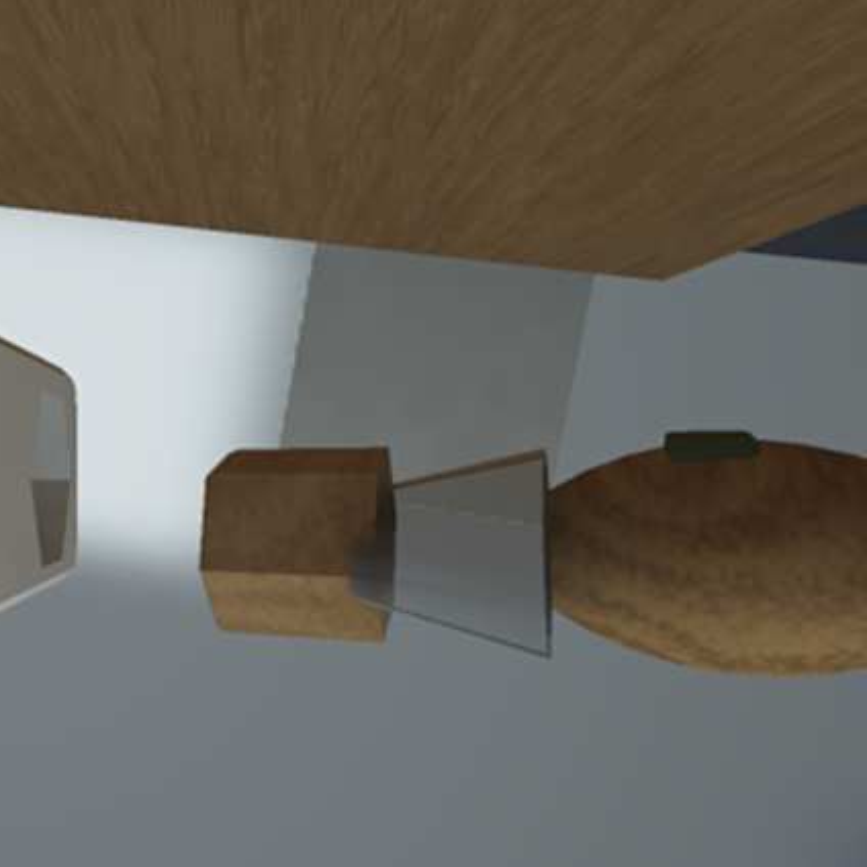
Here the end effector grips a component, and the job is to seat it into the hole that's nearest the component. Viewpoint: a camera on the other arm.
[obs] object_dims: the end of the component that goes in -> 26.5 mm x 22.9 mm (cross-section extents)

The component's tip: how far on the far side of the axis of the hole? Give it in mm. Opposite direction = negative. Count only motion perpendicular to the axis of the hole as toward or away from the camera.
11.4

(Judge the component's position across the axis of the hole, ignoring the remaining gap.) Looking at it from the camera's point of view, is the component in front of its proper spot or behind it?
behind

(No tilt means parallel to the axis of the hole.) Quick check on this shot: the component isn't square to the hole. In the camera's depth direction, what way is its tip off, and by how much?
Away from the camera, 12.3°

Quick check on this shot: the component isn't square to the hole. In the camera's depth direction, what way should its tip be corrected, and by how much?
Toward the camera, 12.3°

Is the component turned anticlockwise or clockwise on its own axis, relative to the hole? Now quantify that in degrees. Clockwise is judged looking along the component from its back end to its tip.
anticlockwise, 15.4°

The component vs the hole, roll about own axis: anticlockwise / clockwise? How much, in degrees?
anticlockwise, 15.4°
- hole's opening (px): [52, 479]
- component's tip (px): [222, 538]
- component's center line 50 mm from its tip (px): [635, 549]
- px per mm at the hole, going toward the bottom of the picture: 7.2
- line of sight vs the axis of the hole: 78.1°
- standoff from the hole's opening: 22.4 mm
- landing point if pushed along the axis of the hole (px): [68, 535]
